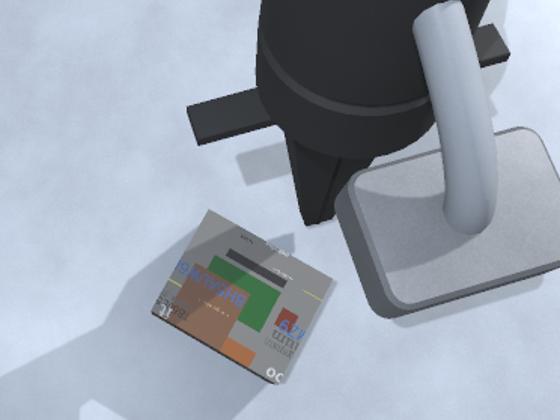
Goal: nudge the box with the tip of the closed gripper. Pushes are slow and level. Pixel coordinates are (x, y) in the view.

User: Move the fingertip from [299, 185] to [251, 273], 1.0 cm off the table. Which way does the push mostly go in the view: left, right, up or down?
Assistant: down

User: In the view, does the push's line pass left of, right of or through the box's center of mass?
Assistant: Through it

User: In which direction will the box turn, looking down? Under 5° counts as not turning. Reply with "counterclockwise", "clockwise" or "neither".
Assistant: neither
